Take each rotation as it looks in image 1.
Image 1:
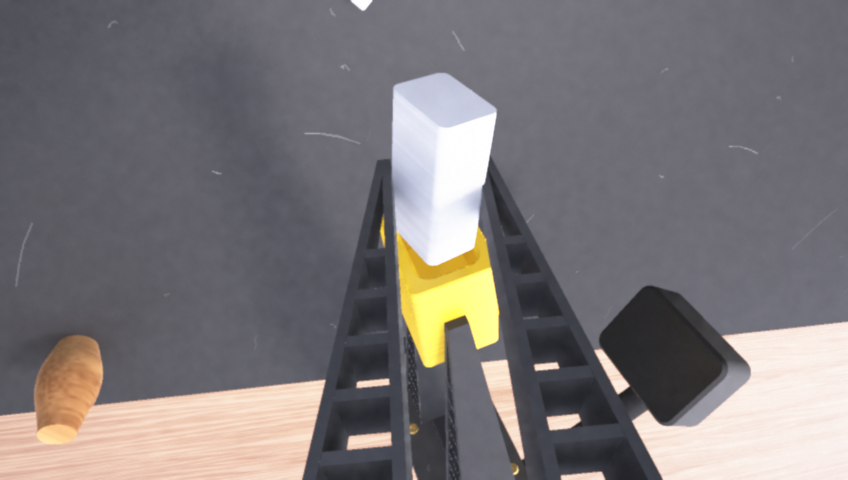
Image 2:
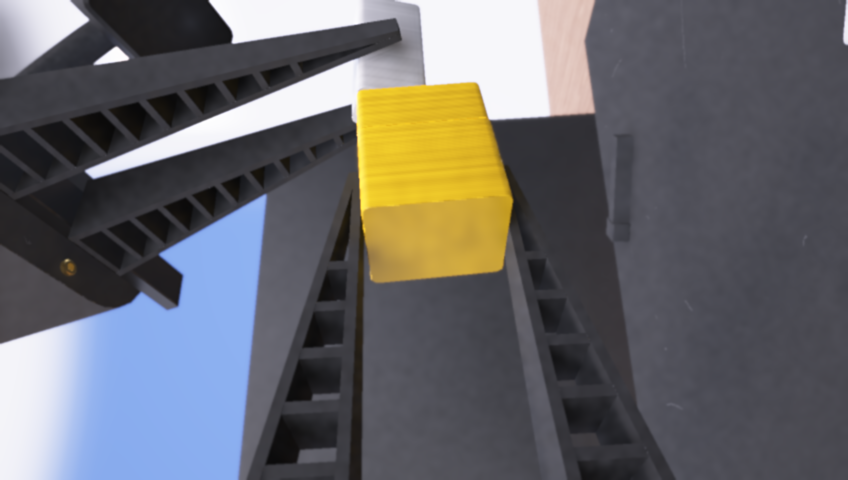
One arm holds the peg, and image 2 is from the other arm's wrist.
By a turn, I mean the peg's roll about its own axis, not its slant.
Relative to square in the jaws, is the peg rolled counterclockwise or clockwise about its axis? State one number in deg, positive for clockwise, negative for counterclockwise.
-30
